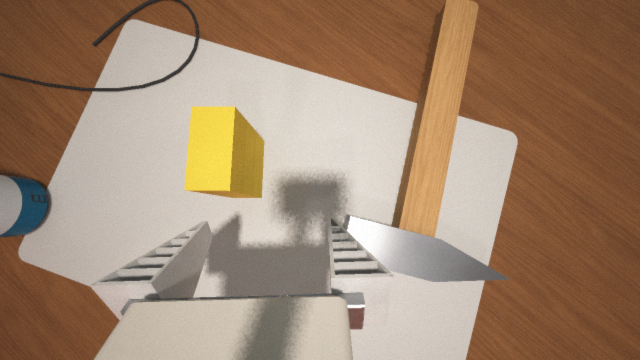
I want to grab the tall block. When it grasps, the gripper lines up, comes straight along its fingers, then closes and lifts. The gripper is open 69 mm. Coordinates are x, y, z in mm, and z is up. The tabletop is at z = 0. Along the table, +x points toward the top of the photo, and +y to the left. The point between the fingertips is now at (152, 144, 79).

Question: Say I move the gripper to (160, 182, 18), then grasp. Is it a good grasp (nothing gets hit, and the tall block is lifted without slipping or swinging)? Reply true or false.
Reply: false

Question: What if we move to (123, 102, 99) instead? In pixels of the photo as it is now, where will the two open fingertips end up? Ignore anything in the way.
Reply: (271, 292) and (415, 288)

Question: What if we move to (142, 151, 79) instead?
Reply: (197, 246) and (315, 242)

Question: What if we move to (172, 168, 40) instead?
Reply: (203, 198) and (294, 195)

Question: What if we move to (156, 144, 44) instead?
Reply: (232, 219) and (327, 216)
